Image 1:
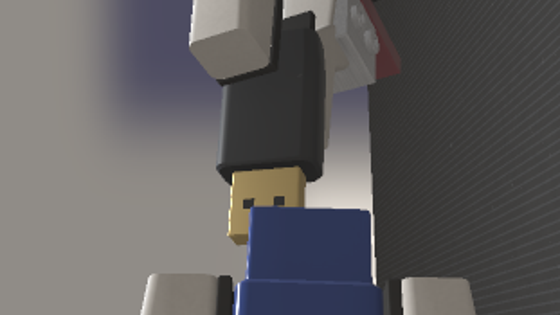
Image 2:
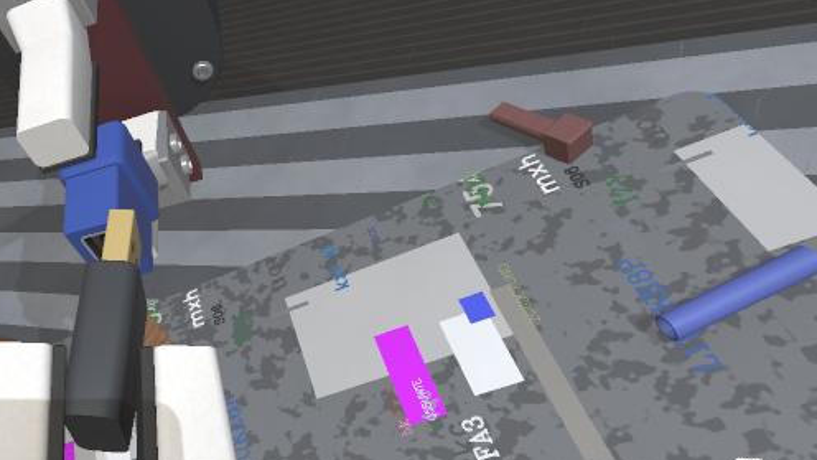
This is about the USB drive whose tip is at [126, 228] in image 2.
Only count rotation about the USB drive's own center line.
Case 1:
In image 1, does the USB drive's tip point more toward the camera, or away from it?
Toward
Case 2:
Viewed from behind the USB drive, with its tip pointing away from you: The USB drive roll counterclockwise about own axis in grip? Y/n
Yes
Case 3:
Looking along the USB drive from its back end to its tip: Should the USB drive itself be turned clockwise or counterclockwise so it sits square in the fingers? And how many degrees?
Clockwise, 11°
